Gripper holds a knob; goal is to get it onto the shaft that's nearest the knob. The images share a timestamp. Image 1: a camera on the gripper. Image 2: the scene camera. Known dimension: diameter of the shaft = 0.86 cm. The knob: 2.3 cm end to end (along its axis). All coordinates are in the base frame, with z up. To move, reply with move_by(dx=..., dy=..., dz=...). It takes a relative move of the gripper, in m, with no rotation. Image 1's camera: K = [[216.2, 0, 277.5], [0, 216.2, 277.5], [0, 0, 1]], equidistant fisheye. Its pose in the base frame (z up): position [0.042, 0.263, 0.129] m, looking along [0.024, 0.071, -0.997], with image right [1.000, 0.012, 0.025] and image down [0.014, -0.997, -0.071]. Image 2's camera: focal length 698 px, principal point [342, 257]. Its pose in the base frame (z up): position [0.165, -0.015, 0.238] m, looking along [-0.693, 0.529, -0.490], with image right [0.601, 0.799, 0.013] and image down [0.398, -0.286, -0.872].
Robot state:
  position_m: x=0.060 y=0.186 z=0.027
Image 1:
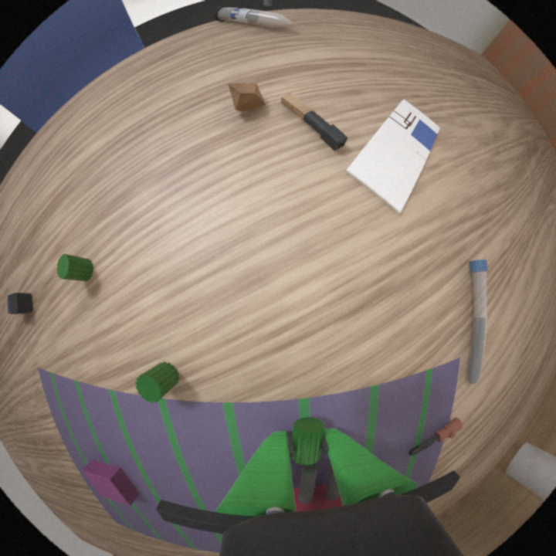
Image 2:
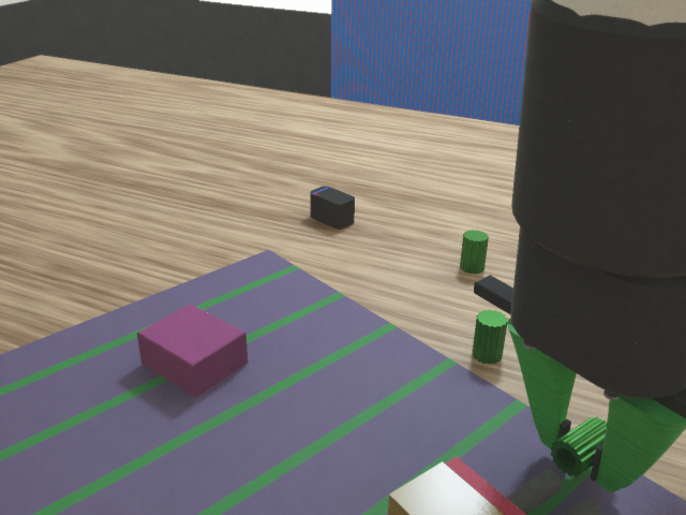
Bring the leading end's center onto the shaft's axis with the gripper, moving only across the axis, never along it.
move_by(dx=0.003, dy=0.000, dz=-0.001)
